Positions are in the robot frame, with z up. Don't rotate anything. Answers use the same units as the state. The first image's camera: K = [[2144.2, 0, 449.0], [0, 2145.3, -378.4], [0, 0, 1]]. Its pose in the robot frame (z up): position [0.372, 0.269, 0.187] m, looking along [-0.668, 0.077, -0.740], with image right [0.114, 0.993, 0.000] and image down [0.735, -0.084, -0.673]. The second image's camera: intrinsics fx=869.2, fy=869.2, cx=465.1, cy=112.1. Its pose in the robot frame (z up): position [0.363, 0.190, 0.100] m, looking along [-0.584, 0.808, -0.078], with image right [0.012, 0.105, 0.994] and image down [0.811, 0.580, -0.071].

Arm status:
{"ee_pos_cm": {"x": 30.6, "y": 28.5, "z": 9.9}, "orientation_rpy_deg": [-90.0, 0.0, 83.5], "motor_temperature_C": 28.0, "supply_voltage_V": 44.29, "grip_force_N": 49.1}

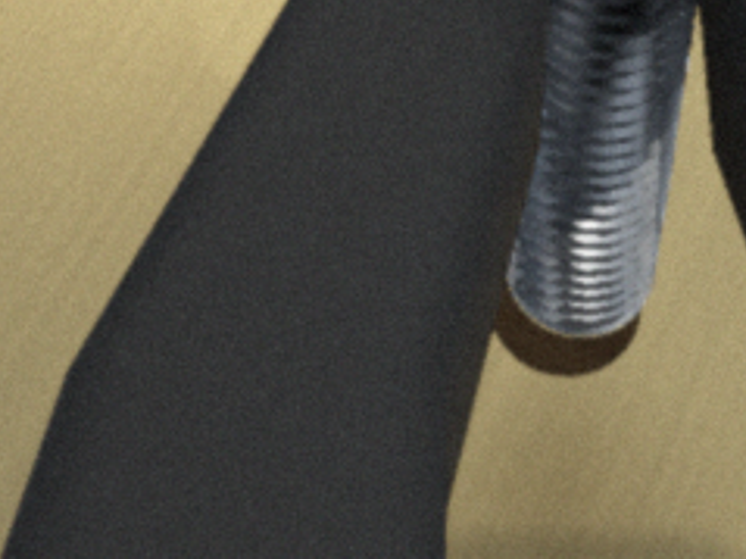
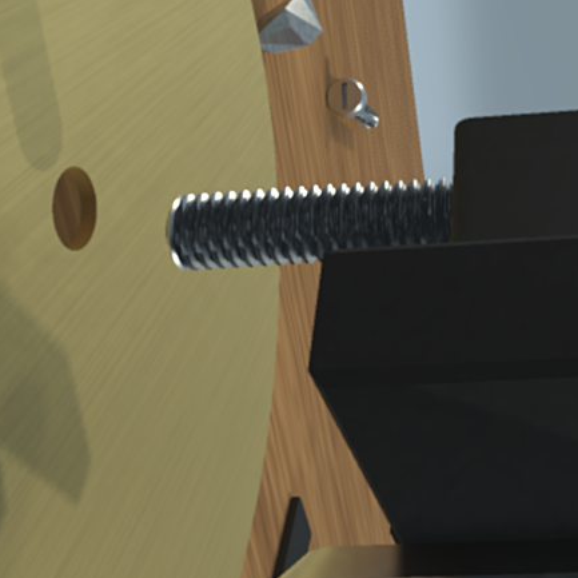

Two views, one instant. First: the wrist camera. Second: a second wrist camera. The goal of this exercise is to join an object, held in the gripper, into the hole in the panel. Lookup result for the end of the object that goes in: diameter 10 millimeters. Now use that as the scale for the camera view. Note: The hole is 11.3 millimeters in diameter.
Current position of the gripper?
{"x": 30.6, "y": 28.5, "z": 9.9}
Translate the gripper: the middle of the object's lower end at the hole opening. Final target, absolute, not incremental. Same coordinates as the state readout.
{"x": 30.1, "y": 28.5, "z": 8.4}
